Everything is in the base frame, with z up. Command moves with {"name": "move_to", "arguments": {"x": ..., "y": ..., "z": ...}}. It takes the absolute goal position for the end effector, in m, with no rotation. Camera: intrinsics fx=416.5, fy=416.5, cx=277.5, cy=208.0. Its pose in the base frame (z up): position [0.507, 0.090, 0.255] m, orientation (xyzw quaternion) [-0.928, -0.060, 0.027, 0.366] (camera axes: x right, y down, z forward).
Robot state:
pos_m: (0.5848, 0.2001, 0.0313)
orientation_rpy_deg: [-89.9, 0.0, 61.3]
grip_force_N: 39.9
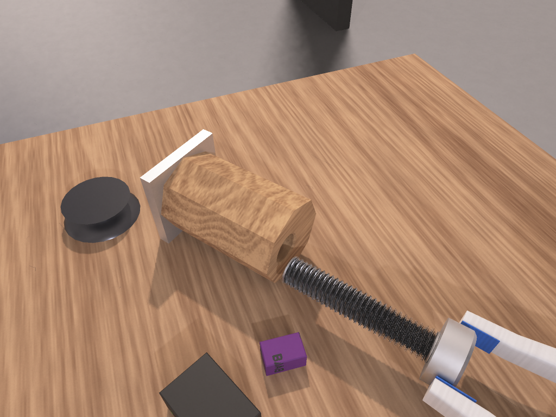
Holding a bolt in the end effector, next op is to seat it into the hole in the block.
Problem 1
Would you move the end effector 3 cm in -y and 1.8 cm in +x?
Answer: {"name": "move_to", "arguments": {"x": 0.6028, "y": 0.1701, "z": 0.0313}}
